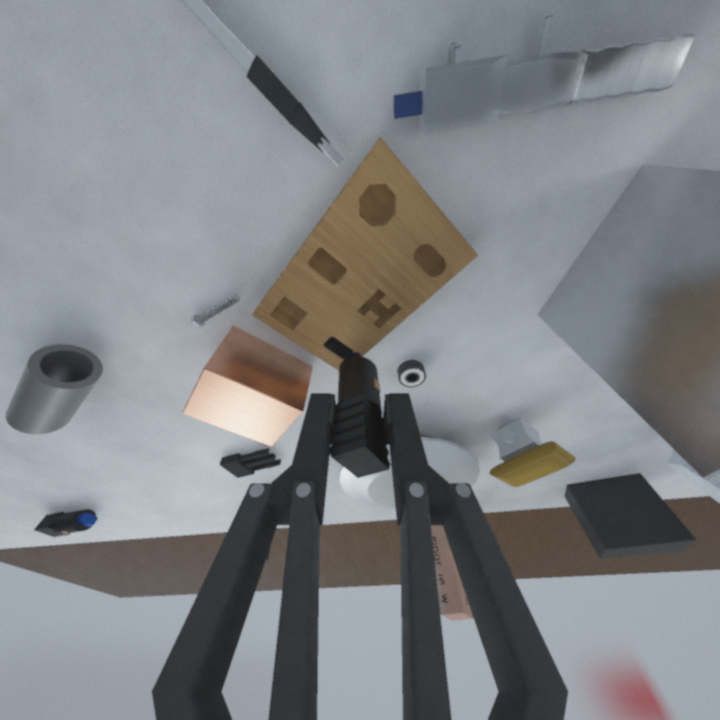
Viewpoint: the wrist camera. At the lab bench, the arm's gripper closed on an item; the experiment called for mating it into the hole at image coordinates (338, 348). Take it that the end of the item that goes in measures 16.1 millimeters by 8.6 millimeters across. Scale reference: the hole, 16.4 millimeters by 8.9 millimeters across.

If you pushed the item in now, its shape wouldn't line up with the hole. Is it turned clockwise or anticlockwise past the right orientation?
It's turned clockwise past it.
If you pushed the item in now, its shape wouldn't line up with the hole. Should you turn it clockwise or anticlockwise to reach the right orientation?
Turn it anticlockwise.
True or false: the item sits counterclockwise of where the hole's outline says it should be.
False.
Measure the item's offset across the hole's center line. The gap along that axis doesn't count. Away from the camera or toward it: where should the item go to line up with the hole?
Toward it
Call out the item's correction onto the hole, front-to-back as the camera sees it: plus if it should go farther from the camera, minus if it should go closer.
-8.9 mm
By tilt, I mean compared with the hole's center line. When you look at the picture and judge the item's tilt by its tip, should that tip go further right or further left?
The tip should go further right.
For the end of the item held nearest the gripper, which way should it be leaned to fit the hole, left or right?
left
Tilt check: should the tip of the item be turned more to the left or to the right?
right
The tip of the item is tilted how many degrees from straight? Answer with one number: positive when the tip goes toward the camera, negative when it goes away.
+2.5°
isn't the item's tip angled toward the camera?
yes
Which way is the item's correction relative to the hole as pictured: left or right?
Left
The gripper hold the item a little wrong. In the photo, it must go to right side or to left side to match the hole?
Left side
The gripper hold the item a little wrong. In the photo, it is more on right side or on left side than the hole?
Right side
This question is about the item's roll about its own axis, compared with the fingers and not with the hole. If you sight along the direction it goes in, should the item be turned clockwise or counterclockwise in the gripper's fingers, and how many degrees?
Clockwise, 28.6 degrees
